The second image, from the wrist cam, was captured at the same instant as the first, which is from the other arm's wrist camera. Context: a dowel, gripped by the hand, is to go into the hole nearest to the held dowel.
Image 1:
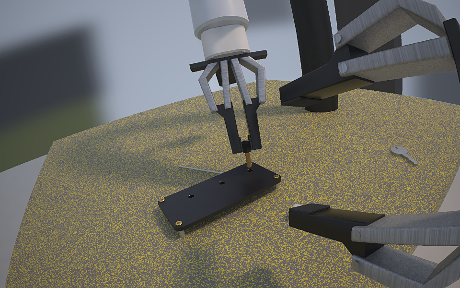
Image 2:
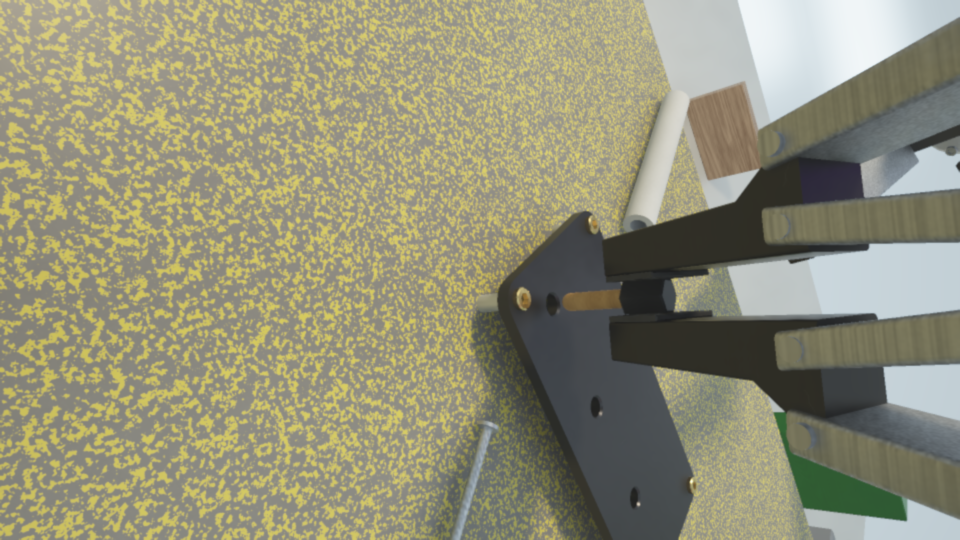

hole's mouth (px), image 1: (249, 170)
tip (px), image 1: (249, 167)
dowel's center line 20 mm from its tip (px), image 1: (246, 151)
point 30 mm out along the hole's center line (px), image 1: (246, 146)
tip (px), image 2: (563, 302)
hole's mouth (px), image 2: (553, 304)
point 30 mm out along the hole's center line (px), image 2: (649, 294)
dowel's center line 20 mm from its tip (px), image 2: (627, 298)
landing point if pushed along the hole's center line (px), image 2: (553, 303)
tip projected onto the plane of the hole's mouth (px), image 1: (250, 170)
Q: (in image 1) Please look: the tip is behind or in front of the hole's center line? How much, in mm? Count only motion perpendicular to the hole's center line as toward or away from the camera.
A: 0 mm
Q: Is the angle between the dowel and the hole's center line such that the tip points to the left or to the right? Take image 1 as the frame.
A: right
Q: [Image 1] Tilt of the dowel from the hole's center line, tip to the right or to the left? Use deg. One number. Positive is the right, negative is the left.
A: 2
